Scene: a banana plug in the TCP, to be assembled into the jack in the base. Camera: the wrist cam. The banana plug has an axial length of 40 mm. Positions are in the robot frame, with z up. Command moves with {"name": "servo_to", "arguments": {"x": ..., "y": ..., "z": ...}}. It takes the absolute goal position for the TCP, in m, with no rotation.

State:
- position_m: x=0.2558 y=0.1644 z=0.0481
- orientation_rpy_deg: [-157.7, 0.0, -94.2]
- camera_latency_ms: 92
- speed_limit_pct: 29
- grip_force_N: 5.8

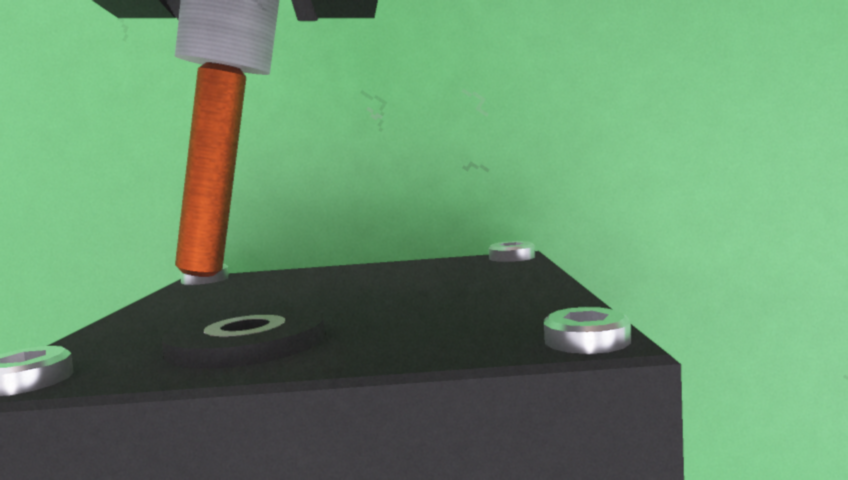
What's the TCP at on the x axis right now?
0.2558 m
